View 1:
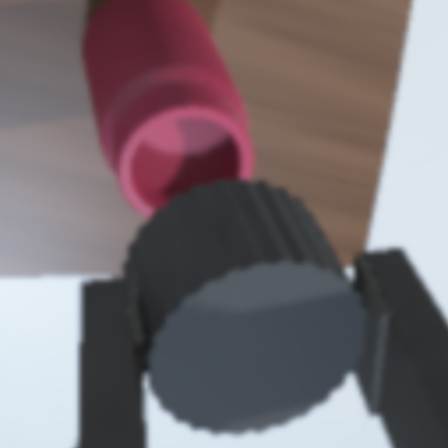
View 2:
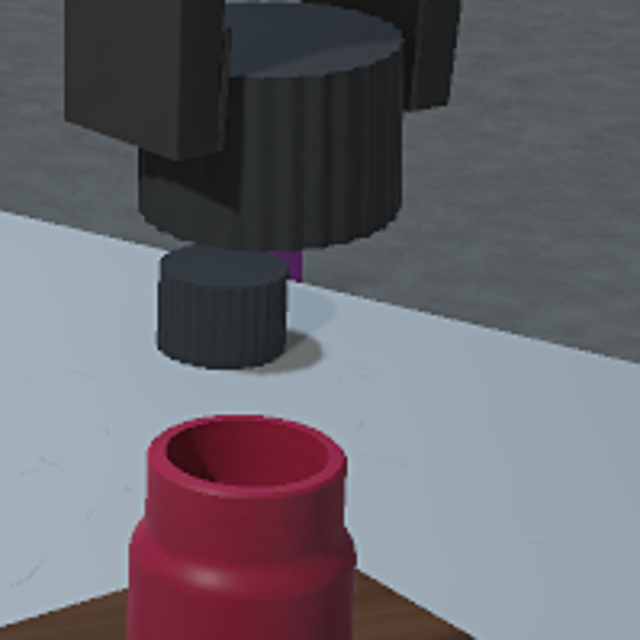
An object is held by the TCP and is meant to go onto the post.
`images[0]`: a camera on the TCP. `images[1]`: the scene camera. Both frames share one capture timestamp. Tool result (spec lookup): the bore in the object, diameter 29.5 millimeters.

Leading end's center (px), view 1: [223, 265]
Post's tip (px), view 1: [186, 167]
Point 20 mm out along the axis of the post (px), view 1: [205, 221]
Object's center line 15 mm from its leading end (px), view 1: [245, 320]
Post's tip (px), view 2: [247, 452]
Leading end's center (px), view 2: [269, 205]
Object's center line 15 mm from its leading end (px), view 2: [269, 99]
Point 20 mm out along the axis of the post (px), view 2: [253, 319]
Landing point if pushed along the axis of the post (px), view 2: [257, 457]
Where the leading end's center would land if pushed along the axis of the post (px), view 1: [185, 158]

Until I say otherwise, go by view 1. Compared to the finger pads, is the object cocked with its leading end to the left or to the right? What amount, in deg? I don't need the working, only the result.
Left, 4.9 degrees

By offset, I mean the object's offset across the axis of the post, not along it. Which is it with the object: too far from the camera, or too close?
Too close to the camera, 2.0 mm.

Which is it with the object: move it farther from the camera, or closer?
Move it farther from the camera, 2.0 mm.

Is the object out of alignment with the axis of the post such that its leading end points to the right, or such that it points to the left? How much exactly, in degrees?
Left, 2.3 degrees
